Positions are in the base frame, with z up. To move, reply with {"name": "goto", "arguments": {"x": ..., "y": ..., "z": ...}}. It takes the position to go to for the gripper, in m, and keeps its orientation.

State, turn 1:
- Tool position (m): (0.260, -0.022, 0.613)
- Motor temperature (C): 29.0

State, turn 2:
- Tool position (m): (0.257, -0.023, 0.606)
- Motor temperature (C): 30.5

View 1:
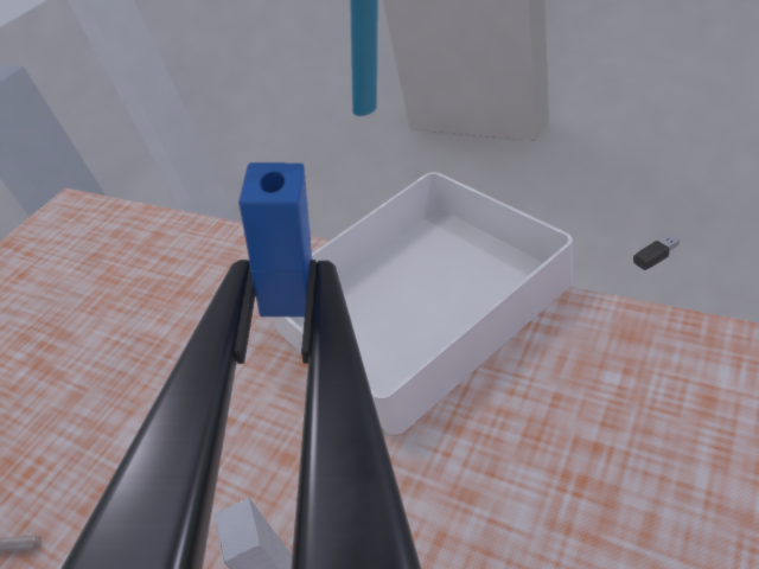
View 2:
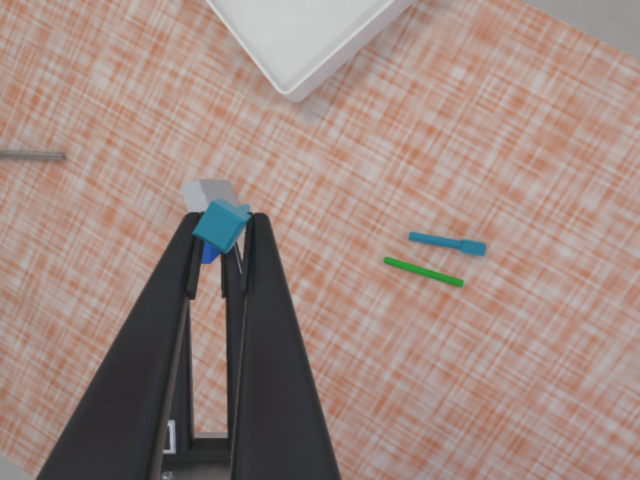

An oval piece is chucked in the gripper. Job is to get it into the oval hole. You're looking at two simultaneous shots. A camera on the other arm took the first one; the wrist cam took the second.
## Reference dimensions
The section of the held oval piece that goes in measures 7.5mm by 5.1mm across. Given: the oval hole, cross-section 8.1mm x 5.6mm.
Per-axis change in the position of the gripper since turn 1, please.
(-0.003, -0.001, -0.007)
